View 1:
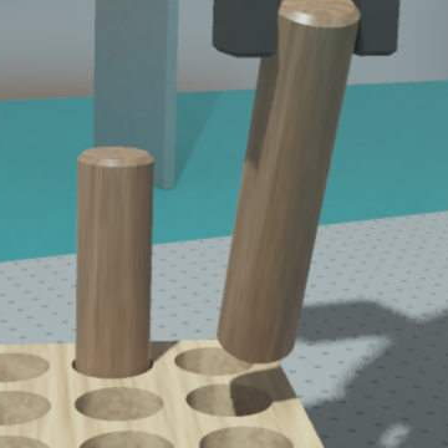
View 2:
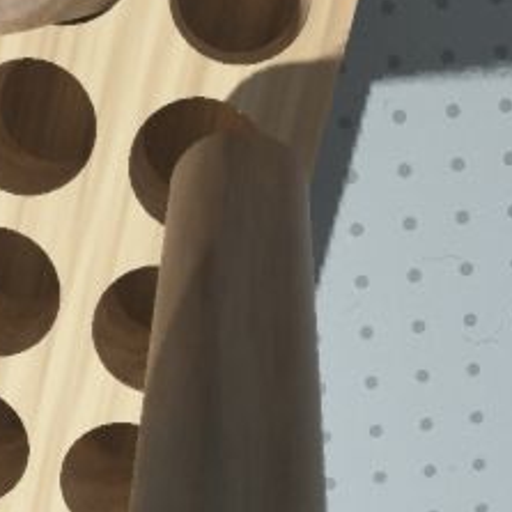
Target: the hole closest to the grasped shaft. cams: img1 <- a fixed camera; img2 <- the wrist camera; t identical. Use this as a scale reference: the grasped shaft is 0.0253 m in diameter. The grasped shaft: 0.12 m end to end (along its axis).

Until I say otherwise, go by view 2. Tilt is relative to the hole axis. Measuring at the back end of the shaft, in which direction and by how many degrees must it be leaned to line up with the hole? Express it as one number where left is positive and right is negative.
-2°
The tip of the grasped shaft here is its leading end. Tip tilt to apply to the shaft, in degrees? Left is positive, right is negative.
+2°
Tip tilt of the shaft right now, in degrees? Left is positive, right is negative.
-2°
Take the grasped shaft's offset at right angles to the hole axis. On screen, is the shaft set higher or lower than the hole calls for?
lower
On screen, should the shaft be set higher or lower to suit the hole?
higher
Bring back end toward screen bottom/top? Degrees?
Toward screen top, 20°
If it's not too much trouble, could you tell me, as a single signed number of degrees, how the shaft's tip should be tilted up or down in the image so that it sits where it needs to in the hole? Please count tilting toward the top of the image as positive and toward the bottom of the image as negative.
-20°
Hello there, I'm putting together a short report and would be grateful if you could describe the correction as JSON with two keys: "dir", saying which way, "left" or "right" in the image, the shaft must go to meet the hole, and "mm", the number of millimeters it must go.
{"dir": "left", "mm": 8.0}
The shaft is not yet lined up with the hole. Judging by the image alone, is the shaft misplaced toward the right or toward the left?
Toward the right
